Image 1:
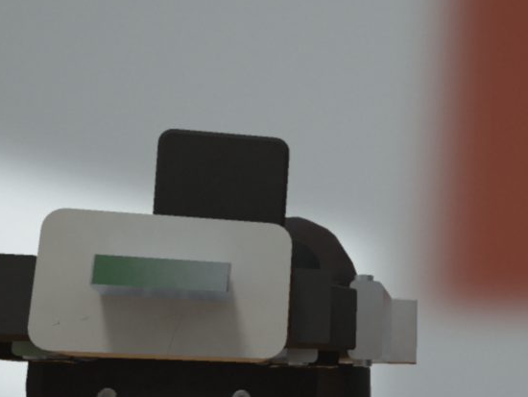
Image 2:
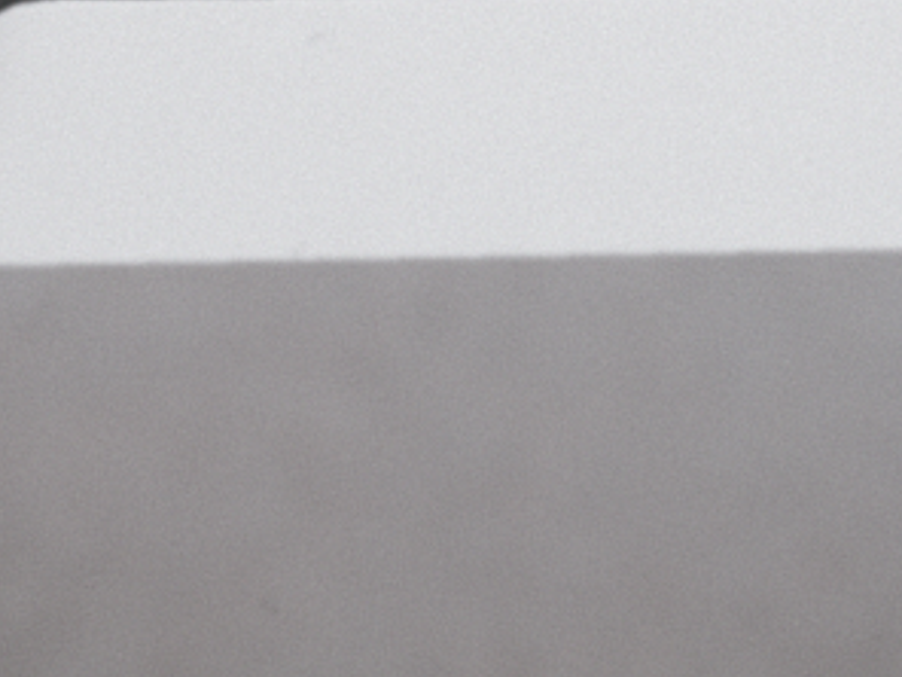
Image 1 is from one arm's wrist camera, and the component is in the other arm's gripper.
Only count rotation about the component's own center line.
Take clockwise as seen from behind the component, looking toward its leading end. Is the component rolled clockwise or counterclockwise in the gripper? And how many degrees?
1 degree counterclockwise

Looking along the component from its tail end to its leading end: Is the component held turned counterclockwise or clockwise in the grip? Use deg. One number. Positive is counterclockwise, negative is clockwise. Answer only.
1

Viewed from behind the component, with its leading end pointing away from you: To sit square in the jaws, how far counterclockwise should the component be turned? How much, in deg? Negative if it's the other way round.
-1

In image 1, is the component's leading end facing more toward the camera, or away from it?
toward

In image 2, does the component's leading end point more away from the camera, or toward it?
away
